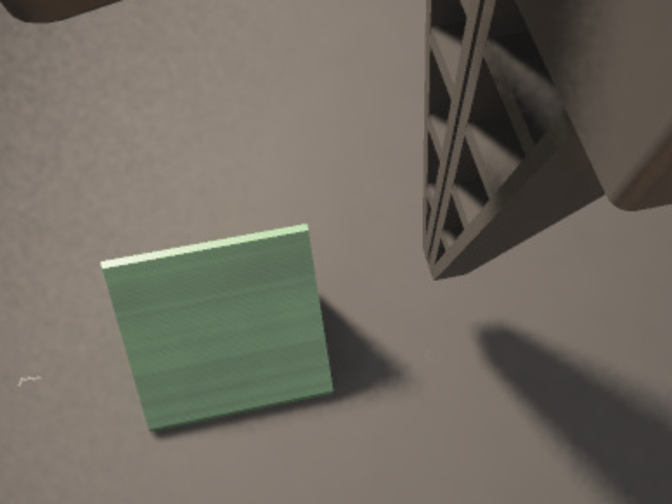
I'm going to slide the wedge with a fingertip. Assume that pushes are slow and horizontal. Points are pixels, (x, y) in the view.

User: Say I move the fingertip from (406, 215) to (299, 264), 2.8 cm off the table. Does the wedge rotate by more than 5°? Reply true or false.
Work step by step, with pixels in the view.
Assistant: In the view, it goes mostly left.
The center of mass is at (224, 322). Projected to the push's height, it's at (218, 301).
The push's line passes through the center of mass.
Pushing left, through the center of mass, slides it with almost no turn.
Answer: false
